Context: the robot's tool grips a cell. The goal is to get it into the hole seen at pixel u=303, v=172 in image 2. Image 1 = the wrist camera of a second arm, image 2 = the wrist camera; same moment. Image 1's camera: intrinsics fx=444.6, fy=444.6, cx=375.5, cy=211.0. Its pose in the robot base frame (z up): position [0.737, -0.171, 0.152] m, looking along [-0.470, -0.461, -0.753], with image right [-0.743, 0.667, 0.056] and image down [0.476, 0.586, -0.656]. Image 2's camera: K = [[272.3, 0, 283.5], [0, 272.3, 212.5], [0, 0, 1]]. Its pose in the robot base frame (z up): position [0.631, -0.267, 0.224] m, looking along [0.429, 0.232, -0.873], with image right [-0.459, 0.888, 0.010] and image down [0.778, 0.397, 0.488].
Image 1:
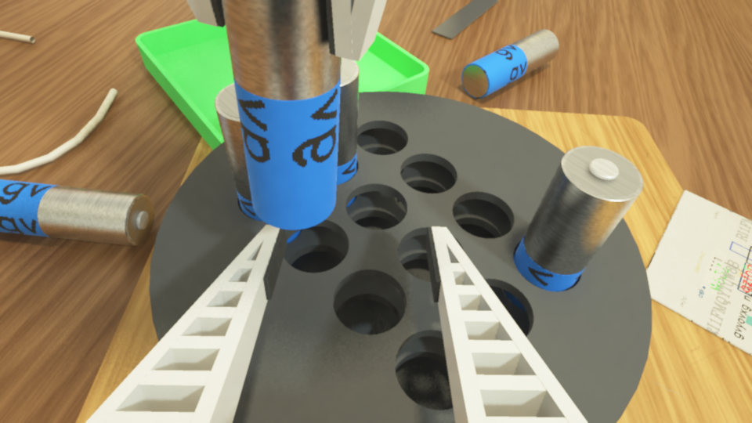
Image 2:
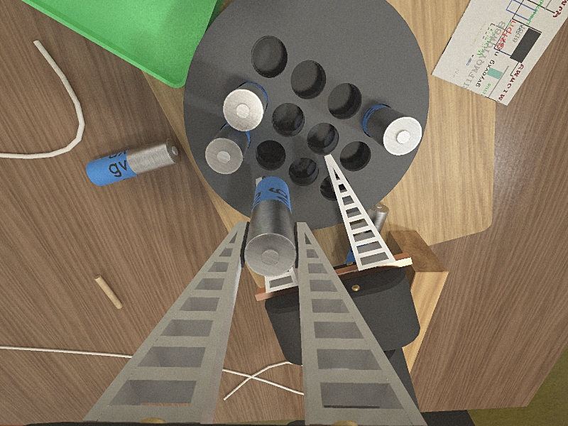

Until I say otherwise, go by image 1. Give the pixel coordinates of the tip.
x=294, y=200
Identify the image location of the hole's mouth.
x=369, y=300
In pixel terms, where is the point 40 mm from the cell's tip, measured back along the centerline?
x=286, y=52
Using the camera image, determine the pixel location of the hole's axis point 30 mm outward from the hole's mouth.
x=375, y=240
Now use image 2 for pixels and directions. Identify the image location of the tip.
x=272, y=192
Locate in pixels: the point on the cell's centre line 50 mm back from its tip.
x=271, y=231
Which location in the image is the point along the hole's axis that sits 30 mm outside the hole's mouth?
x=306, y=188
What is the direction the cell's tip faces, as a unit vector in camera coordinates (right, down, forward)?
[-0.03, -0.44, 0.90]
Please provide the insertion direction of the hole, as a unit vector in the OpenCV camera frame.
[-0.01, -0.49, 0.87]
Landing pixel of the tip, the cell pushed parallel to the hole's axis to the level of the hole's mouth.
x=273, y=172
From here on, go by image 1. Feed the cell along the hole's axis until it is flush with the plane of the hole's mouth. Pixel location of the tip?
x=303, y=275
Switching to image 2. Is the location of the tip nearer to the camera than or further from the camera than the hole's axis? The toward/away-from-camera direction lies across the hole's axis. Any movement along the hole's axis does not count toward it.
nearer
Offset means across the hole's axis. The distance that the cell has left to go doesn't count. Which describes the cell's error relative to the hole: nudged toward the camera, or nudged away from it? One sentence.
It's nudged toward the camera.
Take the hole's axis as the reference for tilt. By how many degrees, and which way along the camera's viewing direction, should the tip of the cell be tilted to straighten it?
3° toward the camera
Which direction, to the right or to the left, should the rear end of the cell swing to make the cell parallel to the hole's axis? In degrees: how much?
left, 1 deg
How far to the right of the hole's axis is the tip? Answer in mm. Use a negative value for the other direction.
-22.4
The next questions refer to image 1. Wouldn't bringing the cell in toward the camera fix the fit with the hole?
Yes
